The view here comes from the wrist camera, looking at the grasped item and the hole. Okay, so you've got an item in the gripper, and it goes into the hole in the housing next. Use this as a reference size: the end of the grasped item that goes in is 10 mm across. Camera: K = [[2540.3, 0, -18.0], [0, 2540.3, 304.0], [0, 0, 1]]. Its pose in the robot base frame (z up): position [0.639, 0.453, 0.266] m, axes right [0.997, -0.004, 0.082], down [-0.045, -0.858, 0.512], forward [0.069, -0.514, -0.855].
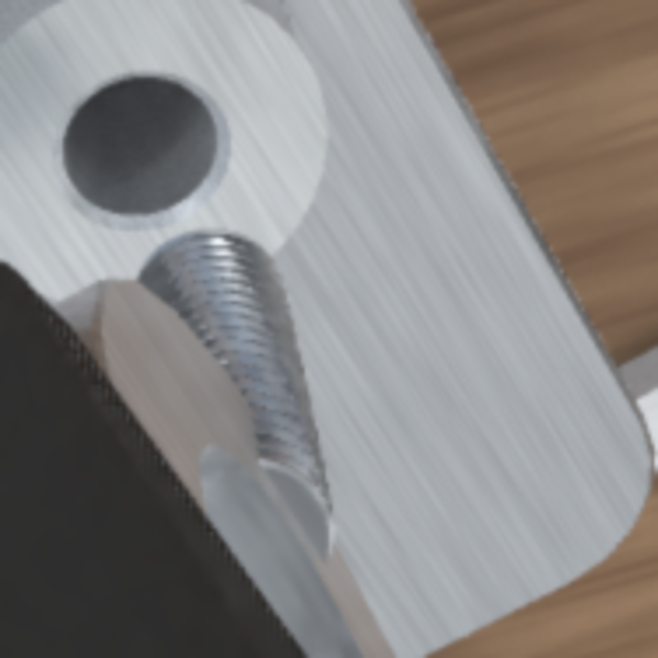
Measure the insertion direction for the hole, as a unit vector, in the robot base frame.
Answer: [0.00, 0.00, -1.00]

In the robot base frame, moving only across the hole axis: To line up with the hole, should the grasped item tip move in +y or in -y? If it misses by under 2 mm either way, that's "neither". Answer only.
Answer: neither

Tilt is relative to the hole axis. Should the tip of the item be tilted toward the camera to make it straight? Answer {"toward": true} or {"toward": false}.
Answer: {"toward": true}

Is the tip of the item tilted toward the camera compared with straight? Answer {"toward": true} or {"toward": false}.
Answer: {"toward": false}

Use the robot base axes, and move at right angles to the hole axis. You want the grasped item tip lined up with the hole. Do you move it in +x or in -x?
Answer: -x

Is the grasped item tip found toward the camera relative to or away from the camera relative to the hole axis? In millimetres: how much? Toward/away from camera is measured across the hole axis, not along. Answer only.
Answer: 0 mm

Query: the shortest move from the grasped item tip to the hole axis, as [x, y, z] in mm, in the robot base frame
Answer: [-1.3, -0.8, 0.0]

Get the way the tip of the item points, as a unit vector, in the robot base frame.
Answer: [0.10, -0.10, -0.99]

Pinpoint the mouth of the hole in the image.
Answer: (141, 152)

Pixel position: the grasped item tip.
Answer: (208, 296)

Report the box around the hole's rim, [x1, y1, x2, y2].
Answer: [64, 82, 218, 221]

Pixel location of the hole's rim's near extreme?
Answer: (121, 85)

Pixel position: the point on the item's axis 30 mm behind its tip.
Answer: (242, 541)

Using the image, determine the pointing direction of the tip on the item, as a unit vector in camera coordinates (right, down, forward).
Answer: [0.02, -0.43, 0.90]

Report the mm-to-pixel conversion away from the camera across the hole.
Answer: 12.6

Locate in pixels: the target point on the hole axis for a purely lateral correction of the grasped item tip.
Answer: (187, 308)
